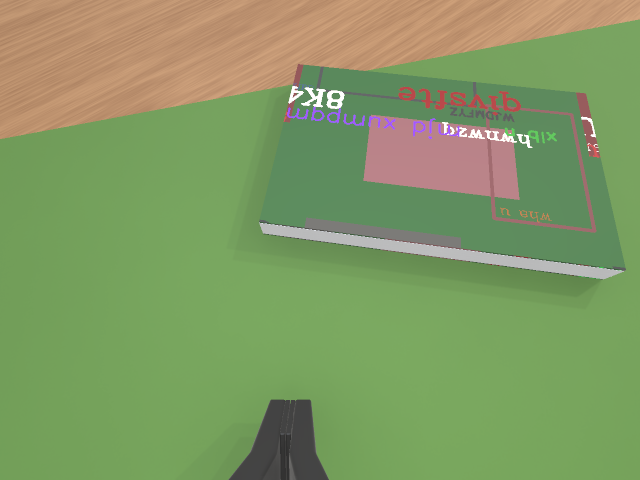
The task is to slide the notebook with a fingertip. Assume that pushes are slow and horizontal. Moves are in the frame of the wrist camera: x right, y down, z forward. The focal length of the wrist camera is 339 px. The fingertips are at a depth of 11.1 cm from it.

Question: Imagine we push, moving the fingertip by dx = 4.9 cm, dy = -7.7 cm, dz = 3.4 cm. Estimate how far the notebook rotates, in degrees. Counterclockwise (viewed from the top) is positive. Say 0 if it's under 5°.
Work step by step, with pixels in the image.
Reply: The push goes from (290, 425) to (413, 200).
In the image, it goes mostly up.
The center of mass is at (433, 160).
The push's line passes through the center of mass.
Pushing up, through the center of mass, slides it with almost no turn.
Answer: 0
